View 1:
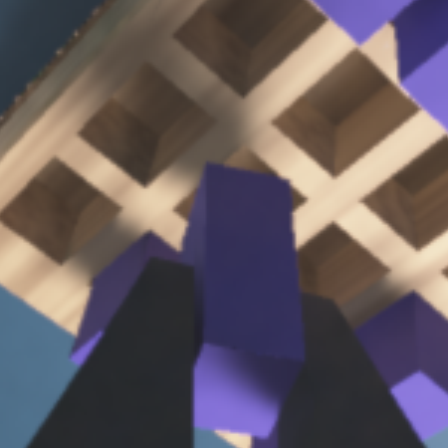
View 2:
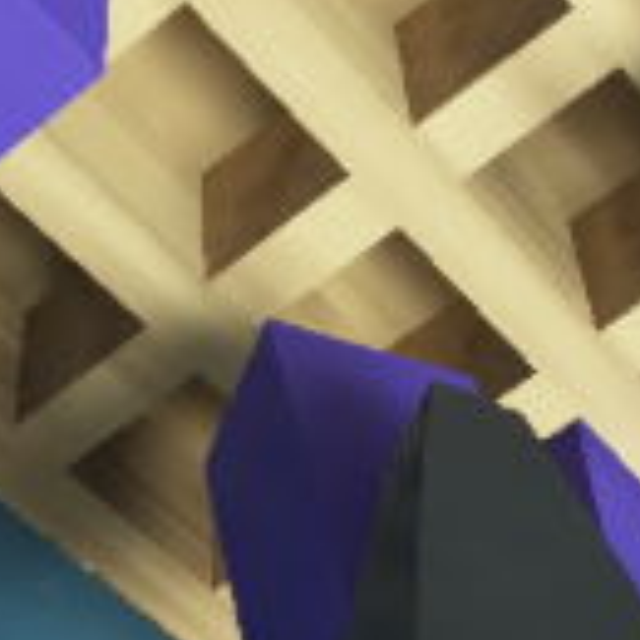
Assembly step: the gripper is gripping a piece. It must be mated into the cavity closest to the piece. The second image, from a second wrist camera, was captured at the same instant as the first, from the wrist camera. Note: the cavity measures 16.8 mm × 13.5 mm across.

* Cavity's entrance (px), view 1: [239, 204]
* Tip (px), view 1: [234, 211]
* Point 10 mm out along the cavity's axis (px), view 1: [233, 243]
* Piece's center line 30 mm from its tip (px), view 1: [236, 371]
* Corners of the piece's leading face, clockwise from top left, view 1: [206, 161], [290, 178], [259, 256], [180, 241]
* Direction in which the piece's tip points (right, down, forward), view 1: [-0.01, -0.71, 0.70]
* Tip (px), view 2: [337, 420]
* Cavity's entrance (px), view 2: [398, 352]
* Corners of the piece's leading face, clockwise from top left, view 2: [266, 317], [471, 376], [402, 515], [203, 464]
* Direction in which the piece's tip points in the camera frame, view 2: [-0.19, -0.57, 0.80]
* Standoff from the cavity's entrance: 8.9 mm
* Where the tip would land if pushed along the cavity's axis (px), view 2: [329, 347]
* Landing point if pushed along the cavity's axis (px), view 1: [239, 177]

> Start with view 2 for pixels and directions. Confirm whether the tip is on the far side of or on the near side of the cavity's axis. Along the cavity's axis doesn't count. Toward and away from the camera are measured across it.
Near side

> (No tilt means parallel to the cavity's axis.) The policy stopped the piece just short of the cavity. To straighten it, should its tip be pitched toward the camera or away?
Its tip should be pitched toward the camera.

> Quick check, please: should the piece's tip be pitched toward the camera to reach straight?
Yes

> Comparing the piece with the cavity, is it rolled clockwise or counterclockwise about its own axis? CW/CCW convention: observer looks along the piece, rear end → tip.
Counterclockwise

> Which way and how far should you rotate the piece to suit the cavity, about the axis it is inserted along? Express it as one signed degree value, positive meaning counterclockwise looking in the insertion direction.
-27°

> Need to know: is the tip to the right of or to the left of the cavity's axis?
Left

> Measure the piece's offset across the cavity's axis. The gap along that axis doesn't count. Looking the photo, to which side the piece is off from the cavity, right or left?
Left

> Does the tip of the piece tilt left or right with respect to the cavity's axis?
Left

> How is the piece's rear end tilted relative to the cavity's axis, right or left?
Right
